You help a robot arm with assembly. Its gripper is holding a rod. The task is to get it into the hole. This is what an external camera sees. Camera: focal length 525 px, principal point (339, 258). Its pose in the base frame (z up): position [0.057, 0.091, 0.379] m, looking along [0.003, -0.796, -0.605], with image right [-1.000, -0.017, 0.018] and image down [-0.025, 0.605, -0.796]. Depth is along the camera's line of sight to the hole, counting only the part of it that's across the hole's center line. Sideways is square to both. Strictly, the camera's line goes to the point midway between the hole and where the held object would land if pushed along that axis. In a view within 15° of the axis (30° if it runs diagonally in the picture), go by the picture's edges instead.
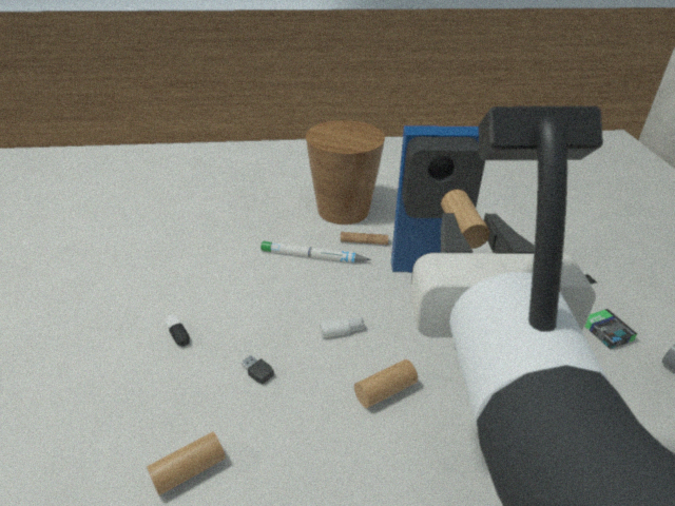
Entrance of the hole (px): (441, 169)
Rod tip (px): (454, 201)
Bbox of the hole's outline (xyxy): [428, 157, 454, 180]
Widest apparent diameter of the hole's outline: 27 px
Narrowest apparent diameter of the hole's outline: 22 px
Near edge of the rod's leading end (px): (451, 191)
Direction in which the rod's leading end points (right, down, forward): [-0.13, -0.60, 0.79]
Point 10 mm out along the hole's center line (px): (443, 174)
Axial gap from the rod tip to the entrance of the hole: 0.059 m
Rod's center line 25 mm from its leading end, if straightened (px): (460, 217)
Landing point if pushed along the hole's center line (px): (443, 169)
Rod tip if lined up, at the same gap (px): (453, 201)

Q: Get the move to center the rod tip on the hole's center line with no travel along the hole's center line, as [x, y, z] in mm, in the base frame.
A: [1.4, 0.0, -0.1]

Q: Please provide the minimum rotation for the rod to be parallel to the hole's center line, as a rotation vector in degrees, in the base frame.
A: [0, 0, -7]

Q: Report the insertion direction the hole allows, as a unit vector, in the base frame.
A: [0.03, -1.00, 0.00]

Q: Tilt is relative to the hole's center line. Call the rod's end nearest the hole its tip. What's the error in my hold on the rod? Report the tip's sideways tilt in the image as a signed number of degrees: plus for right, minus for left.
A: -6°
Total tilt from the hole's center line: 7°
